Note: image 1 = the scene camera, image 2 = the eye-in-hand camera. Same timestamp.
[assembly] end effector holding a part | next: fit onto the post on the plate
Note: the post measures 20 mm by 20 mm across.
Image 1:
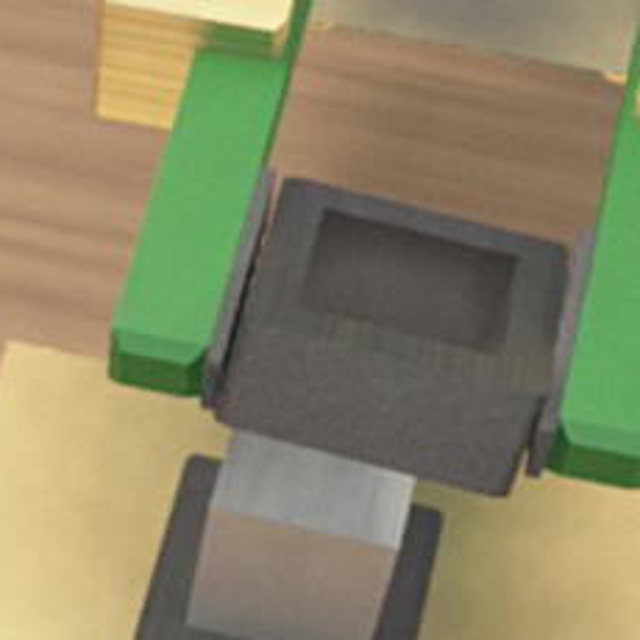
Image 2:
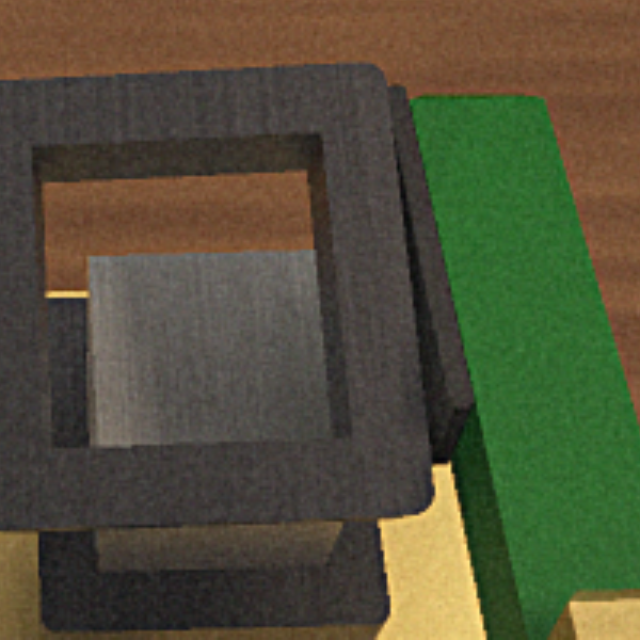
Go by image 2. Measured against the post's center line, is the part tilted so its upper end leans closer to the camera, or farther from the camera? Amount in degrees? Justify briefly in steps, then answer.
If it were straight, the part would be seen about 23° from end-on
It's seen about 8° from end-on
Its upper end leans 23 - 8 = 15° closer to the camera, so its leading end points farther from the camera
So: closer, 15 degrees
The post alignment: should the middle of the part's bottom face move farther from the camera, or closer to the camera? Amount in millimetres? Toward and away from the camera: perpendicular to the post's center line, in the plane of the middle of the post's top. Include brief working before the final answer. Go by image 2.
Image 2: leading end at (183, 311), post at (217, 367)
Image 1: leading end at (375, 384), post at (321, 458)
Let g be the gap along the axis, d the offset away from image 2's camera, and s the offset to the right in image 2
s ≈ -3.3 mm
In image 2 it looks 3.4 mm out along the axis: 0.36 g + 0.93 d + 0.03 s = 3.4
In image 1 it looks 8.7 mm out along the axis: 0.67 g - 0.73 d + 0.17 s = 8.7
Solving: g = 12.6 mm, d = -1.1 mm
So: farther, 1.1 mm
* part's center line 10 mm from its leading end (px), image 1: (402, 304)
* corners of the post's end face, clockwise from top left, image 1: (248, 371), (430, 412), (398, 548), (210, 505)
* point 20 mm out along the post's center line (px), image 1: (354, 331)
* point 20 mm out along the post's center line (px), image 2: (235, 266)
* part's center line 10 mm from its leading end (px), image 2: (185, 292)
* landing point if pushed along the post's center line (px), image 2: (175, 372)
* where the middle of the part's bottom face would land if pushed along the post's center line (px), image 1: (354, 463)
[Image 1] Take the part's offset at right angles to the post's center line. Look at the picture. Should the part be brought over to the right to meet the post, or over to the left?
left
